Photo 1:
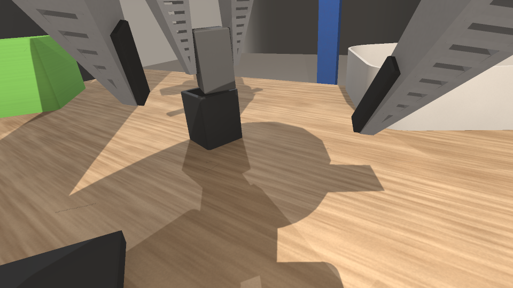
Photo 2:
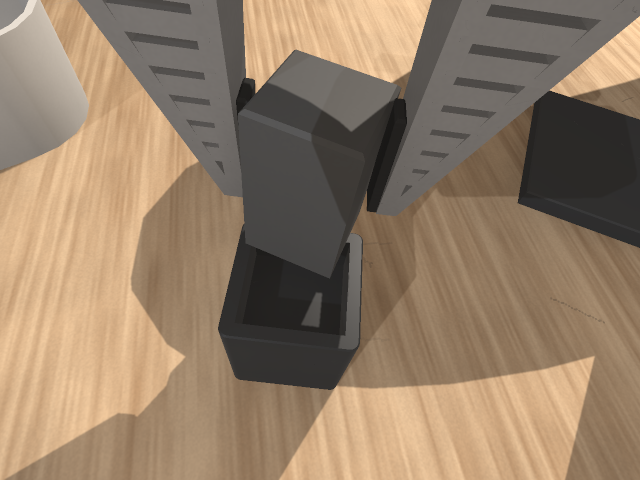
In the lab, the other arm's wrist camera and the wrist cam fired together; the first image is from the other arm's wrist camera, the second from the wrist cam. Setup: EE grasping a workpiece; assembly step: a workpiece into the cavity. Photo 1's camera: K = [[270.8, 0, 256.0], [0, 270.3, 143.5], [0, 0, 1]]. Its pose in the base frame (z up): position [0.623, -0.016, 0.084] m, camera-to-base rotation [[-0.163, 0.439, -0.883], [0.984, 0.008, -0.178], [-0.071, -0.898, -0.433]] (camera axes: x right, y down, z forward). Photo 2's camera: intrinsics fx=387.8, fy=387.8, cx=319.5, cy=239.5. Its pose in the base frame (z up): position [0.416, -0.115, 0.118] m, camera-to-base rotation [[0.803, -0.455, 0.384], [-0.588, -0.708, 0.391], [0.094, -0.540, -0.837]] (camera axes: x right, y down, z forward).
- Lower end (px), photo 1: [216, 87]
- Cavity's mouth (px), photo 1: [208, 90]
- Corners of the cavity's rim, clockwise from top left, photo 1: [185, 91], [214, 84], [232, 89], [202, 96]
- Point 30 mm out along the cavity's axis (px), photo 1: [202, 45]
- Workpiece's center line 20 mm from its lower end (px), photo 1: [212, 57]
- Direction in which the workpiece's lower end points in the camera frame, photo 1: [0.08, 0.88, 0.47]
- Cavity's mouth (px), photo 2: [296, 279]
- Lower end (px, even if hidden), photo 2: [305, 229]
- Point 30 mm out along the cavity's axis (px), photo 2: [304, 197]
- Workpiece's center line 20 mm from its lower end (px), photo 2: [314, 170]
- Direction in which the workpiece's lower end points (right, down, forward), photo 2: [-0.12, 0.56, 0.82]
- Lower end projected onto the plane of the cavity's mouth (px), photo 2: [304, 236]
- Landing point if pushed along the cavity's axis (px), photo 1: [217, 93]
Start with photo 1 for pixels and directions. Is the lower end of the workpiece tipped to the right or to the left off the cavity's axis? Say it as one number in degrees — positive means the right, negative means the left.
1
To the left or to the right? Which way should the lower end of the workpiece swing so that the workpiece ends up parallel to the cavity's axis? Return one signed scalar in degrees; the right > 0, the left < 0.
-1
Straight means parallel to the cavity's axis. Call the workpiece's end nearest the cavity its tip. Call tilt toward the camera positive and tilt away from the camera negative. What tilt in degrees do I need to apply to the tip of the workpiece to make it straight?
+2°
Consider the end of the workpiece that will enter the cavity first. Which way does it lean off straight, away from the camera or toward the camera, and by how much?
Away from the camera, 2°
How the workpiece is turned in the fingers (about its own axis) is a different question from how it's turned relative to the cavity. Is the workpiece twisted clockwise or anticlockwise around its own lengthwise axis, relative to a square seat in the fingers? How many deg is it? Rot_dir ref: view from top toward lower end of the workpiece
17° clockwise
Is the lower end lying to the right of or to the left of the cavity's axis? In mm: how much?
5.5 mm right
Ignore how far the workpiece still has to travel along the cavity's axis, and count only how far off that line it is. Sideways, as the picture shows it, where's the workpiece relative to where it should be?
Too far right
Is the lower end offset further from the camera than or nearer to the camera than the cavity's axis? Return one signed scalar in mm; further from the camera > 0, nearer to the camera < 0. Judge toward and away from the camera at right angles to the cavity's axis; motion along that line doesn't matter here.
-10.7
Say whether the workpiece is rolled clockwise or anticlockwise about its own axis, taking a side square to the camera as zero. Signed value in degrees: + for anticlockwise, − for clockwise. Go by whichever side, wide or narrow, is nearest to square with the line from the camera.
13
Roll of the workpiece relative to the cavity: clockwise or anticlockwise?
Clockwise
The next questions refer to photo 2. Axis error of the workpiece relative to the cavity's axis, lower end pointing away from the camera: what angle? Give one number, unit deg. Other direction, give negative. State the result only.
-1
